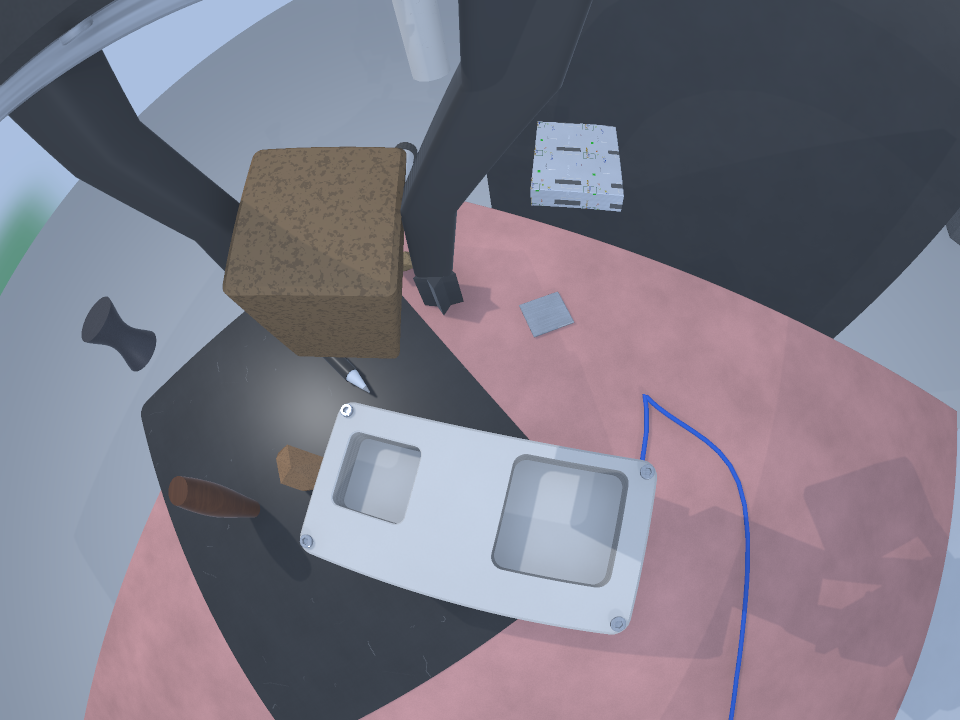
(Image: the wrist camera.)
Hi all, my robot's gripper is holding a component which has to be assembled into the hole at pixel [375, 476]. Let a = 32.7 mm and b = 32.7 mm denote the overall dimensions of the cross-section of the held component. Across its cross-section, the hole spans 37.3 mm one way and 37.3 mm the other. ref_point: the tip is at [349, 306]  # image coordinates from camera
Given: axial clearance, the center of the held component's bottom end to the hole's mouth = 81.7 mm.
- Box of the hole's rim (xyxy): [329, 430, 422, 526]
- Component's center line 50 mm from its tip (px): [321, 230]
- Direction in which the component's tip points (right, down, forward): [-0.18, 0.19, 0.97]
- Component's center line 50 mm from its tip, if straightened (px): [271, 192]
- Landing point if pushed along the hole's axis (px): [416, 395]
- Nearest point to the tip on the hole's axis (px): [278, 428]
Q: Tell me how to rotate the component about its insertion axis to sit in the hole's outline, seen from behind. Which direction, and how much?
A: Clockwise, 15 degrees
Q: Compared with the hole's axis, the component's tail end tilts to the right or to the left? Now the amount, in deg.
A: Right, 17 degrees
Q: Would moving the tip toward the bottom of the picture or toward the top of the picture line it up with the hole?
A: Down
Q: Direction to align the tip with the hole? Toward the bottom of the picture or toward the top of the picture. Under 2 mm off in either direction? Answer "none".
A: Down
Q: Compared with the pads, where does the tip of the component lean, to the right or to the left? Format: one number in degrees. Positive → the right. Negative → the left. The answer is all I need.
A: -10
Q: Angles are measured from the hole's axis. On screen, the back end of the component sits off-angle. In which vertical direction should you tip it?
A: Up
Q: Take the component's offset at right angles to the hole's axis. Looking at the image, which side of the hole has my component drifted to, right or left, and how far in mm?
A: Right, 18.0 mm
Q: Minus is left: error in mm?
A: 18.0 mm
